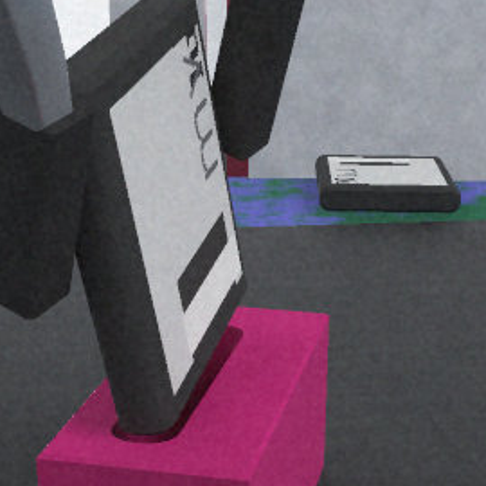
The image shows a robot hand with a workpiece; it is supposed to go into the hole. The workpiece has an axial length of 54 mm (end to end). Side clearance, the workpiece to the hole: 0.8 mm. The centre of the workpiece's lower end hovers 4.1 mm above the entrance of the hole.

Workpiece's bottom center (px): [190, 356]
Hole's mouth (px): [183, 376]
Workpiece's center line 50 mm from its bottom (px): [126, 59]
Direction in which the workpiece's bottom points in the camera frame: [0.14, 0.84, 0.52]
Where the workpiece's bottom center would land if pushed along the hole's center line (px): [190, 378]
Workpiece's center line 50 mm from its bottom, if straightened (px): [184, 47]
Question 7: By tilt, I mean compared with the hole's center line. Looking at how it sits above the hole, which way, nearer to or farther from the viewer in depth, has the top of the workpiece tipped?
Toward the viewer
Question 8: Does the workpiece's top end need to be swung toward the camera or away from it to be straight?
The top end needs to be swung away from the camera.
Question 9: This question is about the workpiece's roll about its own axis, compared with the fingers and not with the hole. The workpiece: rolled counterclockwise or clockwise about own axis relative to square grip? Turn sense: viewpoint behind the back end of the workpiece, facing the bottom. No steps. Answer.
Counterclockwise
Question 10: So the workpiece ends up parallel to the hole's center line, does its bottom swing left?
Yes
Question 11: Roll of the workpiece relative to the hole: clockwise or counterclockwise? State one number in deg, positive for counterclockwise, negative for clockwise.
-2
